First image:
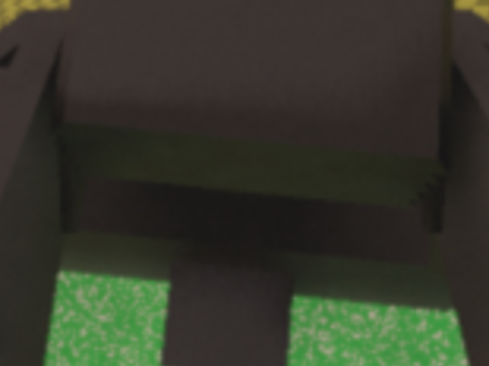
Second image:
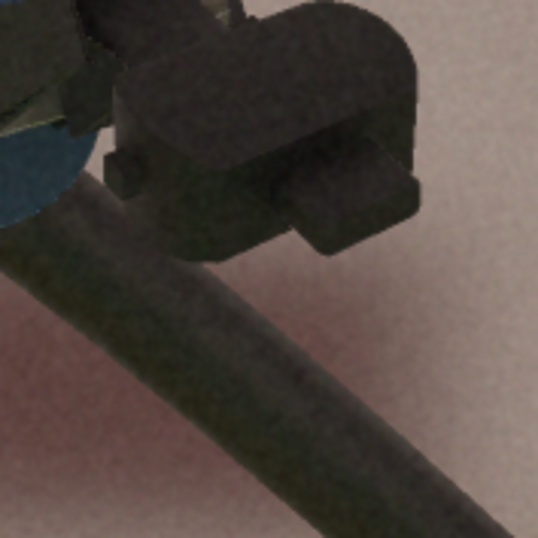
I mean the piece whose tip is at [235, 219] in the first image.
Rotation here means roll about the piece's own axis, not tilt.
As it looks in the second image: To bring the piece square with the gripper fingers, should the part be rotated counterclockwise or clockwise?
clockwise
